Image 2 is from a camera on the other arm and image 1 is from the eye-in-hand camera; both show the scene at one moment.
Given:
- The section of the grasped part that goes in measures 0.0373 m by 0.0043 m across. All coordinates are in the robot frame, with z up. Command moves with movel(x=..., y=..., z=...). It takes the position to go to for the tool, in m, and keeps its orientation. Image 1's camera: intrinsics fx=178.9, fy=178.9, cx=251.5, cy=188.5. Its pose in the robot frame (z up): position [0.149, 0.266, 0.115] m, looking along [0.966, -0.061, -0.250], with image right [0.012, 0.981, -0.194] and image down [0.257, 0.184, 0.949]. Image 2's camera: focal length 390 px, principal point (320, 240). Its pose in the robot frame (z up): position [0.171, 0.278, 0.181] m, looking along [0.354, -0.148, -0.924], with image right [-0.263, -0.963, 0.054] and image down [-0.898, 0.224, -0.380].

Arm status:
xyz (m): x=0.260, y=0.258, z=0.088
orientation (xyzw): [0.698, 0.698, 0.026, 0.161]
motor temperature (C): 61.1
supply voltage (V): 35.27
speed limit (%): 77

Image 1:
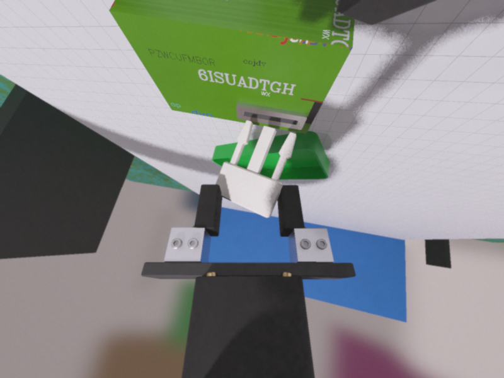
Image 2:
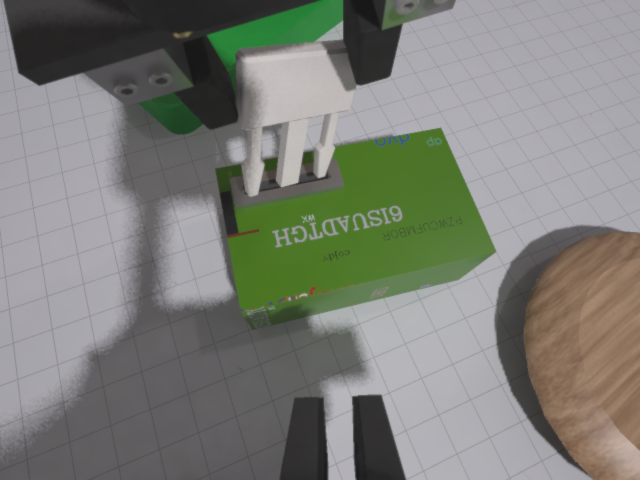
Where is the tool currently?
x=0.260, y=0.258, z=0.088
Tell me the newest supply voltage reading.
35.27 V
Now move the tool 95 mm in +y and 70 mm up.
movel(x=0.260, y=0.353, z=0.158)
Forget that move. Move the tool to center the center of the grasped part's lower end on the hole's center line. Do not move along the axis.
movel(x=0.268, y=0.256, z=0.088)
